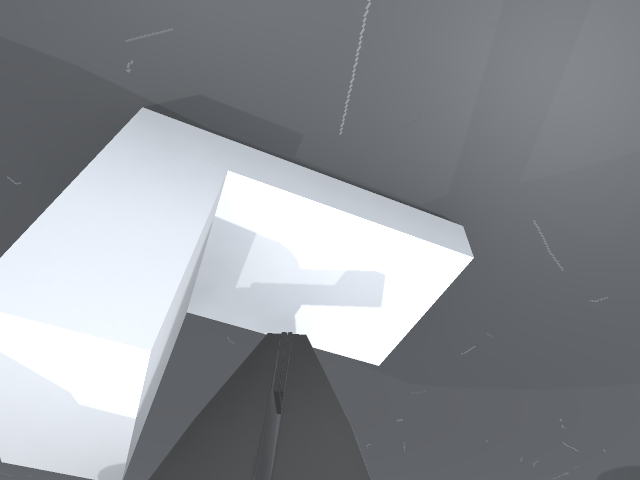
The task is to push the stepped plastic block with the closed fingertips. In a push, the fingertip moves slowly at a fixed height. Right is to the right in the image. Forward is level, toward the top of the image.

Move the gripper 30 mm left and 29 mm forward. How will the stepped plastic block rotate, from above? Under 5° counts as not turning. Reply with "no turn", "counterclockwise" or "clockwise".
clockwise

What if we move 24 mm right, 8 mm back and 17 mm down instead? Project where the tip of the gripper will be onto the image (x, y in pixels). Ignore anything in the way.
[366, 319]

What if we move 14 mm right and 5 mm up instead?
[333, 359]

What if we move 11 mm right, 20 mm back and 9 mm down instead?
[325, 359]
